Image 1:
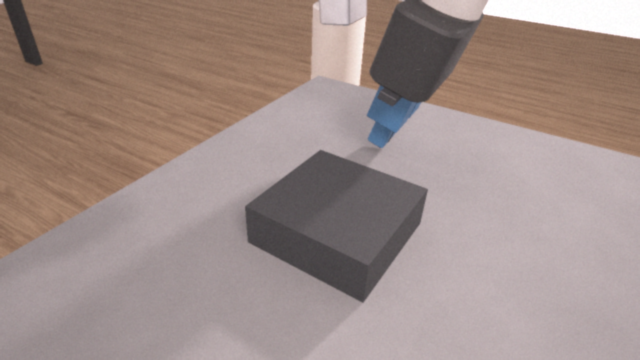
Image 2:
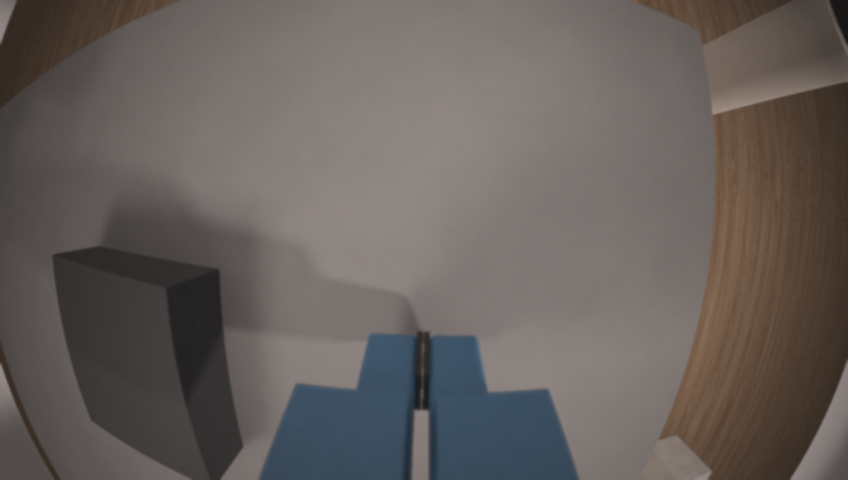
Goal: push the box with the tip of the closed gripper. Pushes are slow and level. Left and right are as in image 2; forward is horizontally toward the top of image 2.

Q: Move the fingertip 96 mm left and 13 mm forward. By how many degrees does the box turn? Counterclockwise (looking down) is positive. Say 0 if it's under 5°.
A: 22

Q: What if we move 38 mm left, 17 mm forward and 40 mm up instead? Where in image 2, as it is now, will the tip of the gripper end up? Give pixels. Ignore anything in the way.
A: (213, 345)

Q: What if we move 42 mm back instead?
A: (423, 455)

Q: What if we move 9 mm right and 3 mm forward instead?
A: (453, 339)

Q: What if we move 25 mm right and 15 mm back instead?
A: (504, 390)
